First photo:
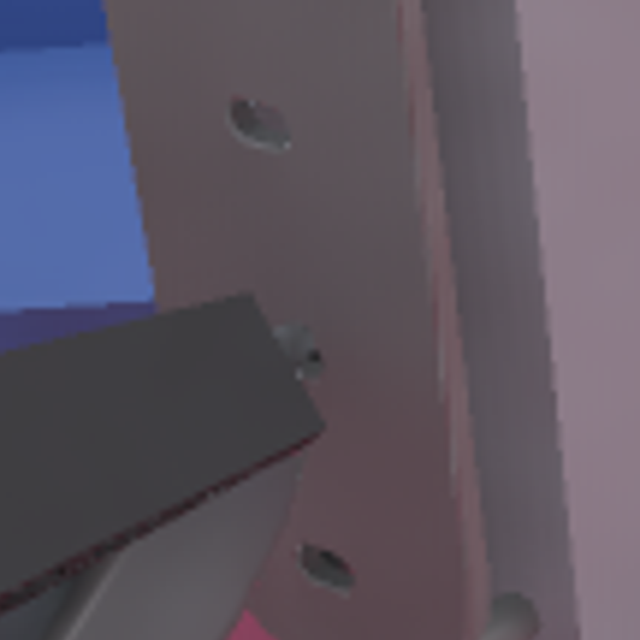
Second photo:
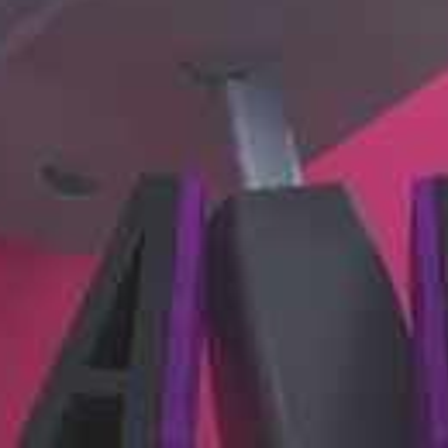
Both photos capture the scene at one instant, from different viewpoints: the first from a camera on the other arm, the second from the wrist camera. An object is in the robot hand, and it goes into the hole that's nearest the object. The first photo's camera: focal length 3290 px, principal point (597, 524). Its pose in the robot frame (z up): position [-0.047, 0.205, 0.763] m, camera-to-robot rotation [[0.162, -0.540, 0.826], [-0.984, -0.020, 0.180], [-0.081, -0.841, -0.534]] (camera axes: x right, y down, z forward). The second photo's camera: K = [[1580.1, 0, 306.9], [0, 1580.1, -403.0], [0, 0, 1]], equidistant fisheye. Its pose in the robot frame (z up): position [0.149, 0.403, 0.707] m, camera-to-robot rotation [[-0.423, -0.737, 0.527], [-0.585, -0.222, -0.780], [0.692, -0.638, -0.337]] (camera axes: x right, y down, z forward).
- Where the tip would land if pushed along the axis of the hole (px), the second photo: (246, 68)
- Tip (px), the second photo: (247, 84)
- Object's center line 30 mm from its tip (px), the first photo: (140, 564)
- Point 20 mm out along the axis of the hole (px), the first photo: (133, 459)
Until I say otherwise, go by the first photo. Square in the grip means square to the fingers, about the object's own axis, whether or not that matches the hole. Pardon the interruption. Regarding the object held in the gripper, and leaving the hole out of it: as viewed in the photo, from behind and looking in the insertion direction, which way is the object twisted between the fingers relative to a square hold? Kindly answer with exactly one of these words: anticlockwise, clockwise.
clockwise
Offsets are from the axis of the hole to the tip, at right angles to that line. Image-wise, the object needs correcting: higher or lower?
Lower
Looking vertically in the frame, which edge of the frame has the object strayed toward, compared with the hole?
The top edge
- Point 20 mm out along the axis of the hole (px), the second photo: (225, 249)
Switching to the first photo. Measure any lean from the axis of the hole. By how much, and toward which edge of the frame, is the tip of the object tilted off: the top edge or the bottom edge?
17° toward the top edge
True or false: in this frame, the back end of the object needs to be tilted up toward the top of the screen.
True
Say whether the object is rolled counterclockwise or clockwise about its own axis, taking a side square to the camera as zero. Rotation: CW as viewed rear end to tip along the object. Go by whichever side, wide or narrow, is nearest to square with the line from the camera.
Clockwise
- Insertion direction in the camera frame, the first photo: [0.61, -0.47, 0.64]
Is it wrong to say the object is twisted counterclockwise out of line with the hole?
No
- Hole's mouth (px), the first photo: (292, 356)
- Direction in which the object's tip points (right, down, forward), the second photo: [-0.21, -0.77, 0.61]
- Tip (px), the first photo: (286, 341)
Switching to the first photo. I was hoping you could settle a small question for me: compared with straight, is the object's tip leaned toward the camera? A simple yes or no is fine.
No
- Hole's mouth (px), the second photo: (212, 76)
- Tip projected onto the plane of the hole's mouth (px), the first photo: (301, 331)
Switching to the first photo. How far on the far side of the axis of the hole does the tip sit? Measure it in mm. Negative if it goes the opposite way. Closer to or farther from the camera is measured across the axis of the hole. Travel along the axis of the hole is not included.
-3.1
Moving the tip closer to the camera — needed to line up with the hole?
No
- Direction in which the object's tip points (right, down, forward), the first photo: [0.32, -0.64, 0.70]
